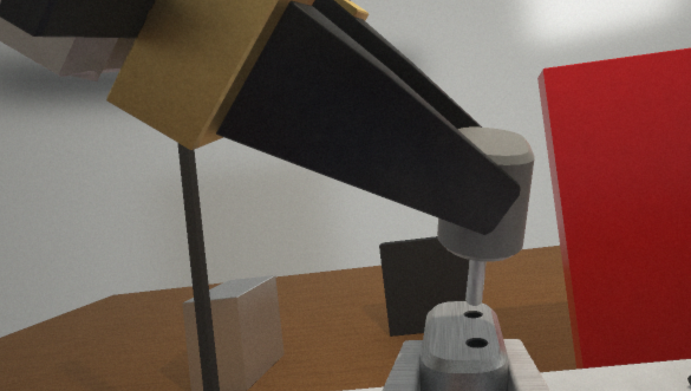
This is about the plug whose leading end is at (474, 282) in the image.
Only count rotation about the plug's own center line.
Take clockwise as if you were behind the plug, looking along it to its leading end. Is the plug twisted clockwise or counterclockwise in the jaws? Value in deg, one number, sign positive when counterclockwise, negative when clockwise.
-4.5
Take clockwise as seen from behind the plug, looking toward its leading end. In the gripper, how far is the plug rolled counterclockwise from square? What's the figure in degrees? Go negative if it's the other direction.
-4.5
